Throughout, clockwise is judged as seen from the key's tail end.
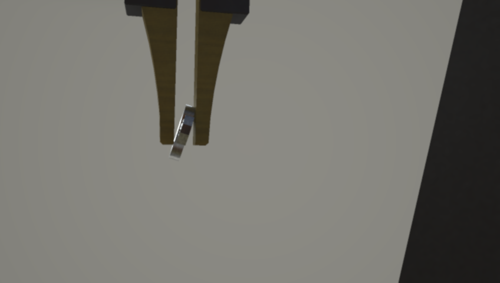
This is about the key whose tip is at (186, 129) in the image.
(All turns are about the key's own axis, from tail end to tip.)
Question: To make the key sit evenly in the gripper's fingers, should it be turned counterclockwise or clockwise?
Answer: clockwise
